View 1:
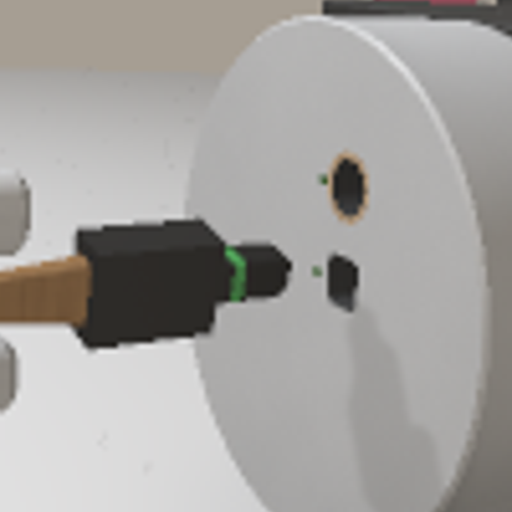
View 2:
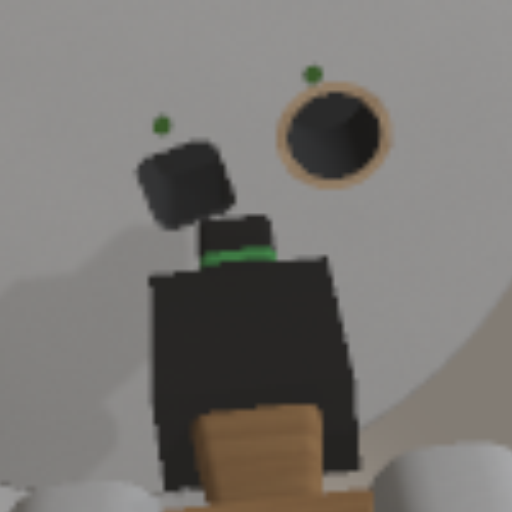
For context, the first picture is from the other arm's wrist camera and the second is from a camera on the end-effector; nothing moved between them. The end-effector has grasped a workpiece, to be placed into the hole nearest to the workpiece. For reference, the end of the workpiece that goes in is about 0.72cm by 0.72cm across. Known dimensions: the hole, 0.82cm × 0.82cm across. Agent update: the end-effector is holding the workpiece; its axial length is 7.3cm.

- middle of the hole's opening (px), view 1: (341, 282)
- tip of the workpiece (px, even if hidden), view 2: (235, 243)

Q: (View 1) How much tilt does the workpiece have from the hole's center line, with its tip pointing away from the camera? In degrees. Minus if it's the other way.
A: 0.0
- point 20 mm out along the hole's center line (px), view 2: (191, 271)

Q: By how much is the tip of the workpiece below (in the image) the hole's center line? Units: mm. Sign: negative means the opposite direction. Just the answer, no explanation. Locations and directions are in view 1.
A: -3.4

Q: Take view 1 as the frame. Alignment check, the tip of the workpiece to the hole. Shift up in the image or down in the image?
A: down
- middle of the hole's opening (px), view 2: (186, 185)
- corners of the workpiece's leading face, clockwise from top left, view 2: (204, 220), (261, 214), (266, 265), (209, 271)
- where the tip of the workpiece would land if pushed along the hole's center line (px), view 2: (228, 187)
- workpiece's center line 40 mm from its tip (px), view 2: (262, 471)
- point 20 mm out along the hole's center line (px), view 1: (239, 294)
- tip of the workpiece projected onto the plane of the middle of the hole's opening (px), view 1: (349, 261)
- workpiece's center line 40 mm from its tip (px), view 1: (49, 293)
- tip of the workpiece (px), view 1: (280, 268)
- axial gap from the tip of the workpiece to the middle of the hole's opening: 13.5 mm
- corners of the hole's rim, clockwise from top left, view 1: (330, 253), (357, 264), (354, 312), (327, 299)

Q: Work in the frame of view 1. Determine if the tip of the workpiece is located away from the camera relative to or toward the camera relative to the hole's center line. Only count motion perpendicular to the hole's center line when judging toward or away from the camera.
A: toward

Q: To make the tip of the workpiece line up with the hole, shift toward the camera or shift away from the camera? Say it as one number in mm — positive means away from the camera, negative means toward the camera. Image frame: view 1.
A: 2.9

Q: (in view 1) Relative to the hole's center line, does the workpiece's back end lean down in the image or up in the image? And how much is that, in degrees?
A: 0.0°

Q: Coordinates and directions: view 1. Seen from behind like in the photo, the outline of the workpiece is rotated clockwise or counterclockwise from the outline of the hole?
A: clockwise

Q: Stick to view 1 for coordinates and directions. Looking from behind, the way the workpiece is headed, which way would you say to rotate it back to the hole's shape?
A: Counterclockwise.

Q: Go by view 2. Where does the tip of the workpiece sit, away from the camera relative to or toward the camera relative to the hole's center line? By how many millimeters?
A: away, 0.6 mm
